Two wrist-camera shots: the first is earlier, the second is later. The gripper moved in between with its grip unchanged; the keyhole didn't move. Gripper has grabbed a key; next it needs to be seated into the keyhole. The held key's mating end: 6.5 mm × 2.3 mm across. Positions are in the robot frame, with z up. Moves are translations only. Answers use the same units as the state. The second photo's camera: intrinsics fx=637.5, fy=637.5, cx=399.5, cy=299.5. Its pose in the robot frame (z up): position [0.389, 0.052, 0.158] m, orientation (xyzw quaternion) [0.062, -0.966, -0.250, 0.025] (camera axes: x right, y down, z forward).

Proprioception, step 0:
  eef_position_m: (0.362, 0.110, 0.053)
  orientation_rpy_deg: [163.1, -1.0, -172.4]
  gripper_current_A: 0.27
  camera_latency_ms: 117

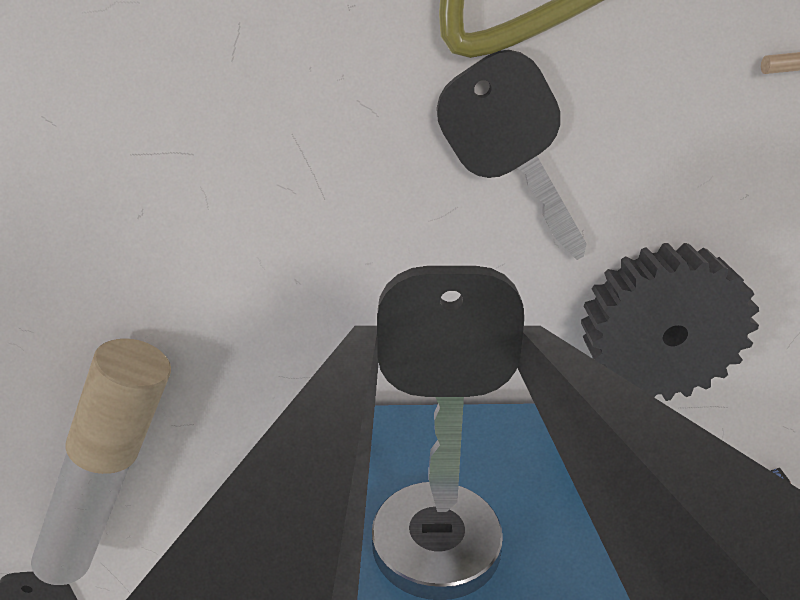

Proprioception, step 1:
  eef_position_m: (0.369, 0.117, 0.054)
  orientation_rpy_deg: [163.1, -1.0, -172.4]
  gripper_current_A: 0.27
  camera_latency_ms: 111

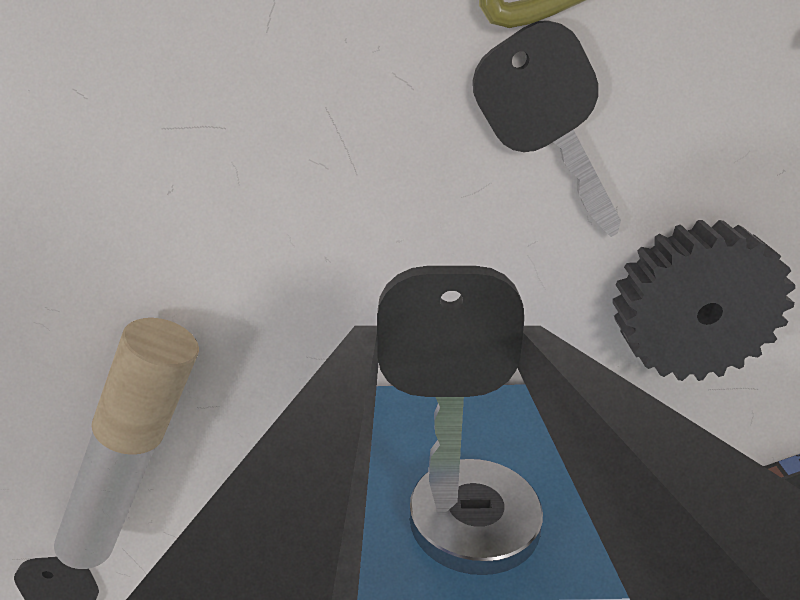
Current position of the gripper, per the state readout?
(0.369, 0.117, 0.054)
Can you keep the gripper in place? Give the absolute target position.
(0.369, 0.117, 0.054)
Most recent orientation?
[163.1, -1.0, -172.4]
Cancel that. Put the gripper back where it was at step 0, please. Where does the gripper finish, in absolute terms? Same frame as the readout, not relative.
(0.362, 0.110, 0.053)
